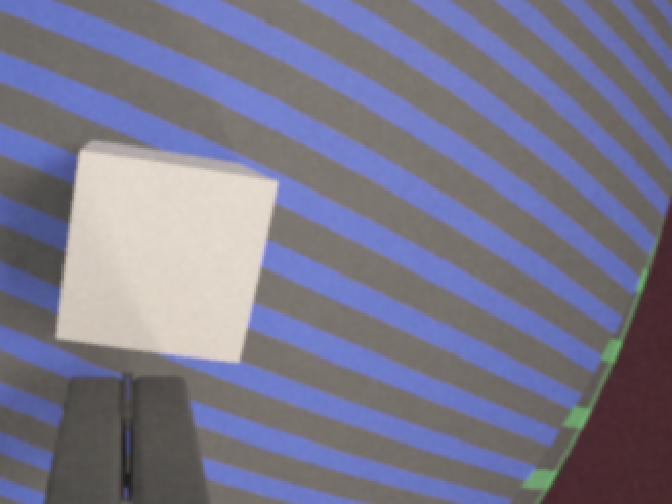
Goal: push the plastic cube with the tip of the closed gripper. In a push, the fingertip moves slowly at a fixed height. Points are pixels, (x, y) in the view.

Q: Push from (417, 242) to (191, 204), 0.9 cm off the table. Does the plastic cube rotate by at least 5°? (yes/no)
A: yes
